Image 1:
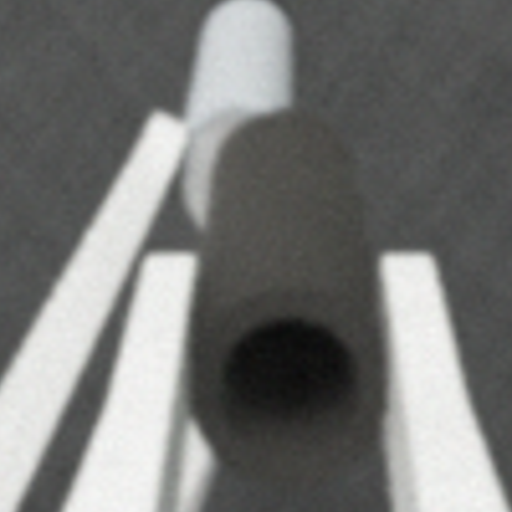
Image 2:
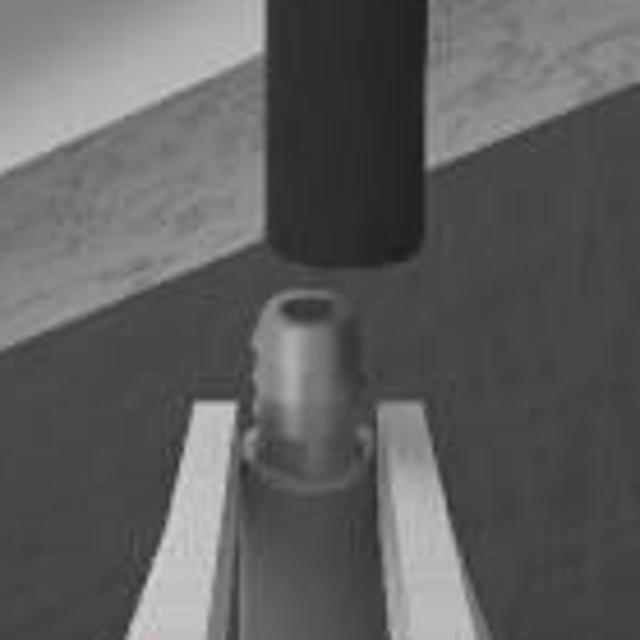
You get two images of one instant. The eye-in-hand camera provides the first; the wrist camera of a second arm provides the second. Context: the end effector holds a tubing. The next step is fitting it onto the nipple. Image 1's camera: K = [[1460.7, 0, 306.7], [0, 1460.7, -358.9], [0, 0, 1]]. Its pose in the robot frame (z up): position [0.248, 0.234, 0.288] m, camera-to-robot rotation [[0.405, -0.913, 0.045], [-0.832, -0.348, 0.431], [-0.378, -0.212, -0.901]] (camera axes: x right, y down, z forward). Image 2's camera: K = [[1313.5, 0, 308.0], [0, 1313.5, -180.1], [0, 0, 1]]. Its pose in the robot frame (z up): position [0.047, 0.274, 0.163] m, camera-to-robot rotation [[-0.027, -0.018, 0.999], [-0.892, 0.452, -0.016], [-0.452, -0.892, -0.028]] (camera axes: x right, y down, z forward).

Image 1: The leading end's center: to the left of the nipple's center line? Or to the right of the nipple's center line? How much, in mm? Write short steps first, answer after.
Leading end at (284, 182), nipple at (231, 202)
Gap along the axis ≈ 4.9 mm
Pushed straight on, it lands at (284, 166)
Its miss has a component of 50.9 px right
Scale that way ≈ 7.98 px/mm
Offset = 50.9 / 7.98 = 6.4 mm
Final answer: 6.4 mm right
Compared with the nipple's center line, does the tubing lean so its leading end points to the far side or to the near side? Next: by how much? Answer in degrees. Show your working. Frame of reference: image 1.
If it were straight, the tubing would be seen about 22° from end-on
It's seen about 21° from end-on
Its tail end leans 22 - 21 = 1° to the near side, so its leading end points to the far side
Final answer: 1 degree to the far side
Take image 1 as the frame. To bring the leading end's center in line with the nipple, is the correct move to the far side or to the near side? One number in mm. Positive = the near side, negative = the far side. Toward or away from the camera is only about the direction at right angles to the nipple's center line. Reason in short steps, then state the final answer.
Image 1: leading end at (284, 182), nipple at (231, 202)
Image 2: leading end at (344, 238), nipple at (308, 308)
Let g be the gap along the axis, d the offset away from image 1's camera, and s the offset to the right in image 1
s ≈ 6.4 mm
In image 1 it looks -2.9 mm out along the axis: 0.39 g + 0.92 d - 0.04 s = -2.9
In image 2 it looks 7.4 mm out along the axis: 0.9 g - 0.4 d + 0.16 s = 7.4
Solving: g = 4.9 mm, d = -4.9 mm
Final answer: -4.9
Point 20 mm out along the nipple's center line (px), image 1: (223, 277)
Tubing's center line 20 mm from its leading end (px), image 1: (285, 252)
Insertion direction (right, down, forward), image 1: [-0.01, -0.03, 1.00]
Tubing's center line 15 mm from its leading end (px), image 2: (345, 108)
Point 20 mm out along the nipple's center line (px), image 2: (308, 128)
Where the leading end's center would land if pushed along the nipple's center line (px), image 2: (344, 280)
